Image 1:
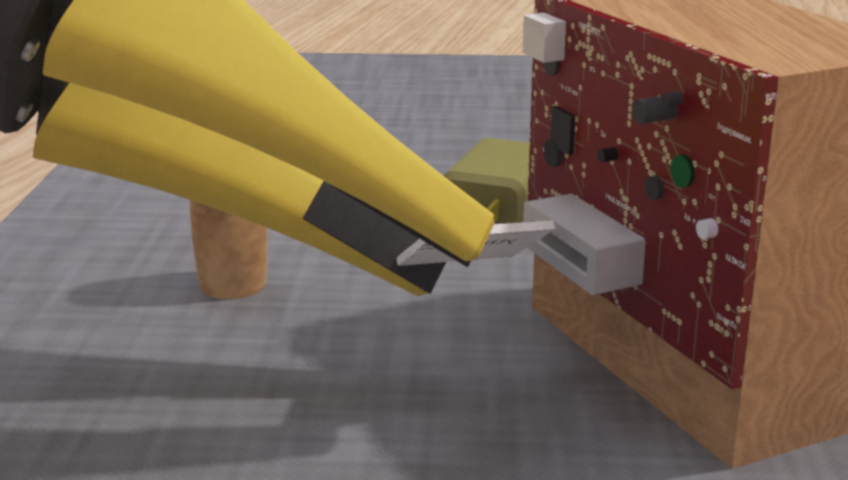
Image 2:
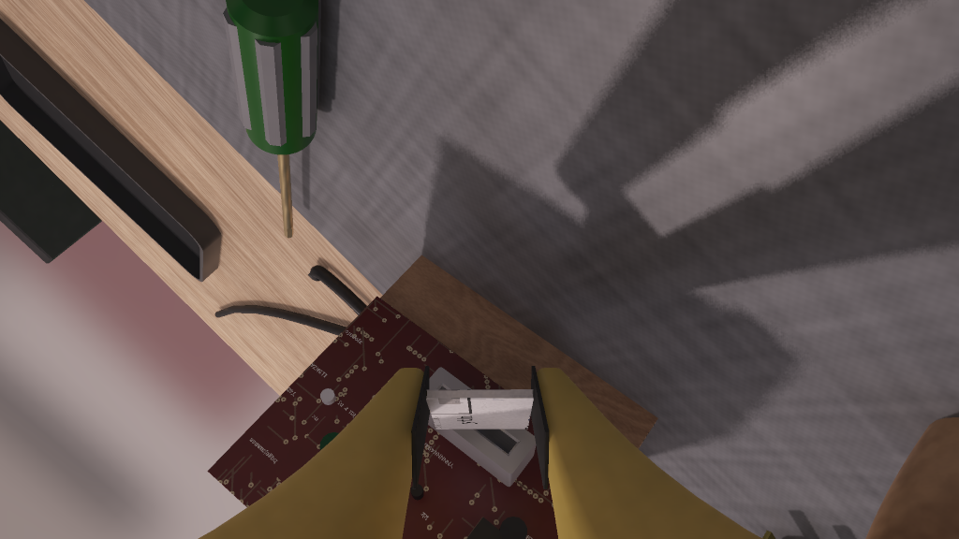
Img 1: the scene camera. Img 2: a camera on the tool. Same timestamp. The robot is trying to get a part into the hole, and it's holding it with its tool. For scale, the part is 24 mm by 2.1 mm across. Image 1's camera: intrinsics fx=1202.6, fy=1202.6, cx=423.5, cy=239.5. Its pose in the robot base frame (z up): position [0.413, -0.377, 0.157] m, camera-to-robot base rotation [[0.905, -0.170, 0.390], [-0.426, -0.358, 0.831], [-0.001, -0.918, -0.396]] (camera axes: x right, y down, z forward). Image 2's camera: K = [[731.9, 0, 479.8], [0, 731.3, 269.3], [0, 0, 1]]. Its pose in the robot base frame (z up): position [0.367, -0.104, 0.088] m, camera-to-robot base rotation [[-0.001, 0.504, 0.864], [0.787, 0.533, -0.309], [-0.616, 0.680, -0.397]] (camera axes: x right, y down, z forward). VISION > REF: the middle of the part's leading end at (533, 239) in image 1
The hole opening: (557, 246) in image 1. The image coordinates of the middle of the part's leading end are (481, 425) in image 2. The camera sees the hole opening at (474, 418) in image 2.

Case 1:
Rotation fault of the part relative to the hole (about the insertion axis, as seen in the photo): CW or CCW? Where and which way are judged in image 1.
CCW
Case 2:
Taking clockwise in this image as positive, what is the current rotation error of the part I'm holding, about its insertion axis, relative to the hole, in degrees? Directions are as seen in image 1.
-38°
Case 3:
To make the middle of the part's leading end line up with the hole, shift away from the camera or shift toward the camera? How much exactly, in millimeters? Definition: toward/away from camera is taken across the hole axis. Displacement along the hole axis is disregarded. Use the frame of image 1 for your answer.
toward, 2.7 mm
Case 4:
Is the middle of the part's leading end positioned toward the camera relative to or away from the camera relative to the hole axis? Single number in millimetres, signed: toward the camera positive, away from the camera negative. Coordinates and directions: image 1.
-2.7
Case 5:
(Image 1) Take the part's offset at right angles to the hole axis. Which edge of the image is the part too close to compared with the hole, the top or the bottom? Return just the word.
top
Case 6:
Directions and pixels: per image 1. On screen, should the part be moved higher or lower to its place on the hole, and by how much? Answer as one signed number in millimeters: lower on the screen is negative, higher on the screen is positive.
-3.0 mm
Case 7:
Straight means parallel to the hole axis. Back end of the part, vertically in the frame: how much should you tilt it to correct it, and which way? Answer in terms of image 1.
6°, down
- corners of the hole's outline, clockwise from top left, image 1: (531, 221), (586, 258), (585, 274), (531, 235)
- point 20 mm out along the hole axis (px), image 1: (485, 261)
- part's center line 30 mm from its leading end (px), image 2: (479, 396)
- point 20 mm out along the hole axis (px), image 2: (473, 392)
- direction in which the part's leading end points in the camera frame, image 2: [0.02, 0.41, 0.91]
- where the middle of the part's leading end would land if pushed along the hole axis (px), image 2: (481, 431)
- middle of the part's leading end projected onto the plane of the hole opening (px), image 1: (549, 235)
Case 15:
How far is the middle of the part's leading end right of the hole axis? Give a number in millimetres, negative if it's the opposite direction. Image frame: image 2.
2.0
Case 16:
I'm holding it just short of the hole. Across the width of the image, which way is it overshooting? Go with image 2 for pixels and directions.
To the right.
